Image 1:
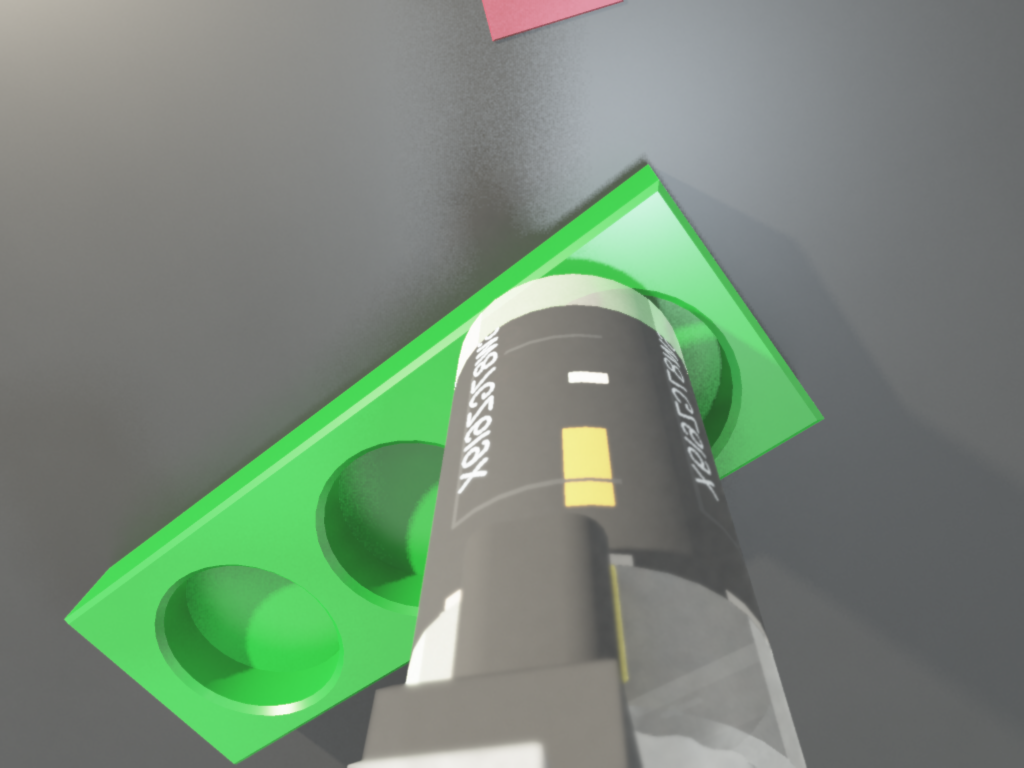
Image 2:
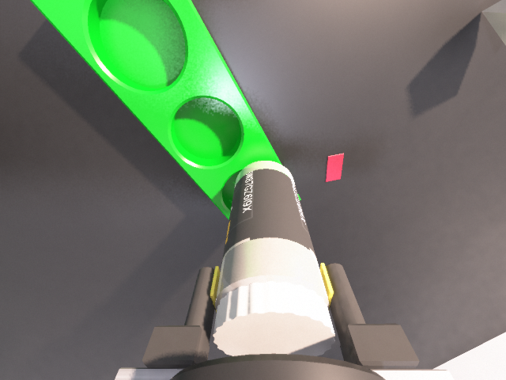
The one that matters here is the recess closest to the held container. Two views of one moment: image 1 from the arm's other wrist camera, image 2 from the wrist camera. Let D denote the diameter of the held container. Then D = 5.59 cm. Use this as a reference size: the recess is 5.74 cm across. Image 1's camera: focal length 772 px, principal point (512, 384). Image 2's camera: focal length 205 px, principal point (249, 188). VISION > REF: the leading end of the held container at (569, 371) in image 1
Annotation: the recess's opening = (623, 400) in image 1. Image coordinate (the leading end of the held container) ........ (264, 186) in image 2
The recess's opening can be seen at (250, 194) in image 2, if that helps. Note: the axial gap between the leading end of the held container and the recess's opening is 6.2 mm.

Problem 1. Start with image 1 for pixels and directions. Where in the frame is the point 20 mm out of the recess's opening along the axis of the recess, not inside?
(629, 434)

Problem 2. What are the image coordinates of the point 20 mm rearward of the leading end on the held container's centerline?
(572, 417)

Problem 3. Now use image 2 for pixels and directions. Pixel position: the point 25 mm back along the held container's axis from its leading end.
(265, 201)

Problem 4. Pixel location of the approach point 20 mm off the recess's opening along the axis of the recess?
(253, 206)

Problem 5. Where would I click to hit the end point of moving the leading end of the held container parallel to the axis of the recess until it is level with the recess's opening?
(263, 182)

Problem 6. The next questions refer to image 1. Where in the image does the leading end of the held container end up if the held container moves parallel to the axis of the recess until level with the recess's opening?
(569, 362)

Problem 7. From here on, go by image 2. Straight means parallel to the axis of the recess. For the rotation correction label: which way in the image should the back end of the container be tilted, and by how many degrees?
Right, 9.9°

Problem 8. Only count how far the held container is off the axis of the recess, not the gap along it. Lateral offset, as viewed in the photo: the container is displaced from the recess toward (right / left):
Right

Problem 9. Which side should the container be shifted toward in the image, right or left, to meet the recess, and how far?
Left, 15.5 mm

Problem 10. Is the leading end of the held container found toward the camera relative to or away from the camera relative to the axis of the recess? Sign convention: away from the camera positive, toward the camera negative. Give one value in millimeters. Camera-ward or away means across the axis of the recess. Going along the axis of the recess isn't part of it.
-9.1

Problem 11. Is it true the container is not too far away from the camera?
Yes
